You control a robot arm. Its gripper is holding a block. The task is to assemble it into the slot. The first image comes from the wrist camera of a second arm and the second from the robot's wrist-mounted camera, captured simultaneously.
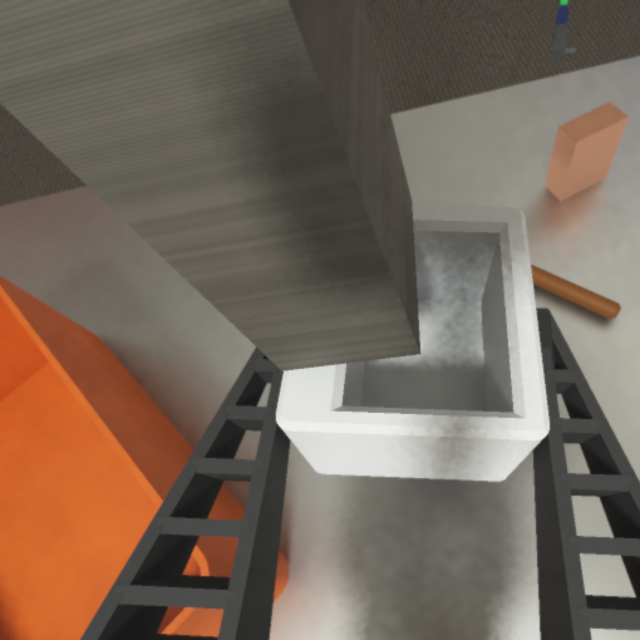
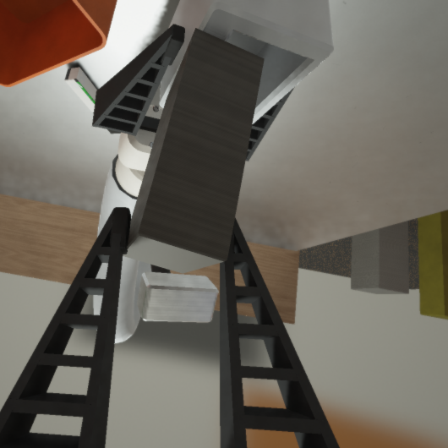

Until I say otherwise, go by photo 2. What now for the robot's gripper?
Swing the block's tail end 10° right and 5° away from the camera, pivoting on its tip. Turn it 4° clockwise, as seen from its tail end. Shift the block 14.2 mm right and 12.3 mm away from the camera. Then push it straight in.
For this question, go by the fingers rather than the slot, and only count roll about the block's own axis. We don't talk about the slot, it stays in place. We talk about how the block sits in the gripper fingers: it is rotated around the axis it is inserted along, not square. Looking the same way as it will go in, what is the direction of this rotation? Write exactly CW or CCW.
CW
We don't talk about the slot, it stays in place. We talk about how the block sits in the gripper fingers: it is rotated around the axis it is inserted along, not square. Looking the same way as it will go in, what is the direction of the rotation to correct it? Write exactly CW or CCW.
CCW
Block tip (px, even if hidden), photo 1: (352,280)
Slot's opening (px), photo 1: (429,305)
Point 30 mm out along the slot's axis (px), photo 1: (436,215)
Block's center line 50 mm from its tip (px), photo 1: (247,72)
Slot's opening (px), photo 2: (238,87)
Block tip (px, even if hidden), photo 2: (209,80)
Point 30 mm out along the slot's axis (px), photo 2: (239,141)
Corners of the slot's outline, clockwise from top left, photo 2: (233,34), (307,61), (242,123), (184,108)
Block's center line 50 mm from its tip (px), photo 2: (186,173)
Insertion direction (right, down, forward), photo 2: [0.05, -0.97, 0.23]
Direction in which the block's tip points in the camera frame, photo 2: [0.24, -0.93, 0.28]
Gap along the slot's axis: 4.5 mm
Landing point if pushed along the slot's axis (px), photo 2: (209,72)
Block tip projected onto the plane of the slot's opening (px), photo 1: (354,291)
